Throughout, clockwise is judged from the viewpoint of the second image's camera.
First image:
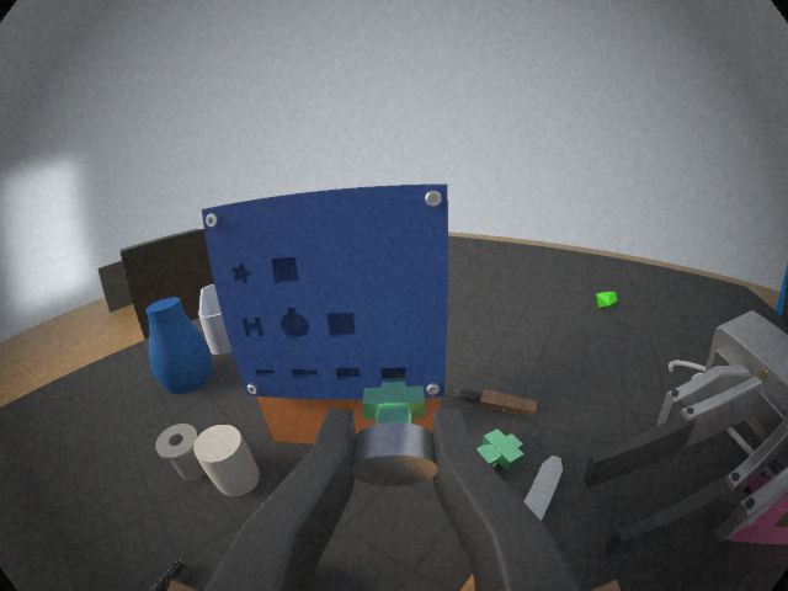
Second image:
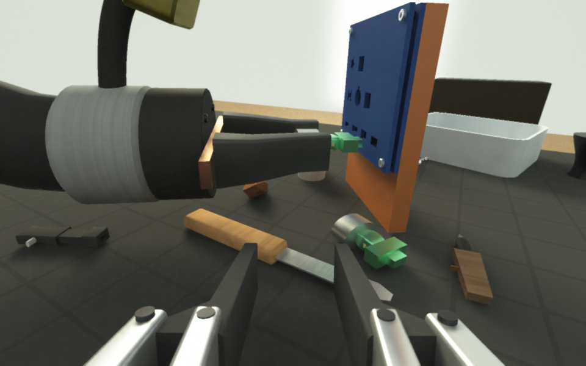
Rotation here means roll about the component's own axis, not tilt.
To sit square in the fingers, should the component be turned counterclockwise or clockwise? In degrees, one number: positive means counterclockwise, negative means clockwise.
-2.6

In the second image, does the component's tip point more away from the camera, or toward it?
Away

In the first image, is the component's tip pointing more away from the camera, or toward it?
Away
